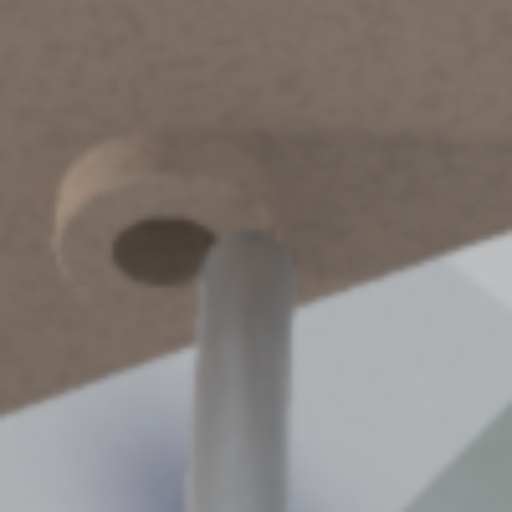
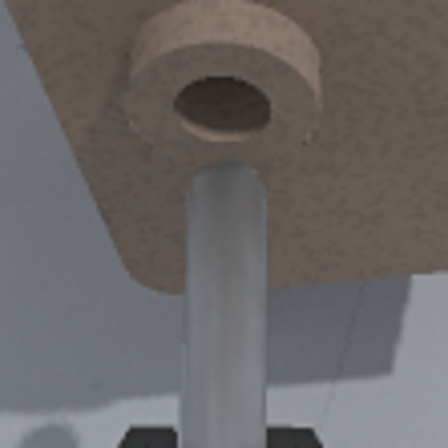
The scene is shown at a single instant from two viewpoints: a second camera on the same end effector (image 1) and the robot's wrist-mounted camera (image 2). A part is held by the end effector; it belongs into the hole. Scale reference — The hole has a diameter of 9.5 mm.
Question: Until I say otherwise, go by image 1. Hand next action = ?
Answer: Swing the part's rear end 3 degrees to the right, pivoting on its tip. Shift the part 6.9 mm to the left and 3.0 mm away from the viewer. Then slide it straight in.
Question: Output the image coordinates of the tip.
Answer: (249, 241)
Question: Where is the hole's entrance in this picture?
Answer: (167, 252)
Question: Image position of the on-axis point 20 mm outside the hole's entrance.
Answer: (162, 449)
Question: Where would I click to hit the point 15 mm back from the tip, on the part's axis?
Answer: (242, 388)
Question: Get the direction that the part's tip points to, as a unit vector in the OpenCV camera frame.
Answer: [-0.03, -0.84, 0.54]
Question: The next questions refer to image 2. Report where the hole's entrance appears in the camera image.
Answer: (222, 110)
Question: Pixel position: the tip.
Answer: (227, 170)
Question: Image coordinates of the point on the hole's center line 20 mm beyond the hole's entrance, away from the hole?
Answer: (216, 276)
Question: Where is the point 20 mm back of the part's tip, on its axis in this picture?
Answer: (224, 329)
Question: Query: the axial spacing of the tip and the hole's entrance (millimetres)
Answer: 1.2
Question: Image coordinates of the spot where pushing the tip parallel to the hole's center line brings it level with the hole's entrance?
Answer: (227, 160)
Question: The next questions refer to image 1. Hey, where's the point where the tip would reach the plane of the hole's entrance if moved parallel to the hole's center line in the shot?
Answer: (249, 230)
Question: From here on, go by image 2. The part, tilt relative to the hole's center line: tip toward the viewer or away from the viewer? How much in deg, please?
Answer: 2 degrees away
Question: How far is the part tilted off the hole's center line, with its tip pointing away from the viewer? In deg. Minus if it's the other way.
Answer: 2
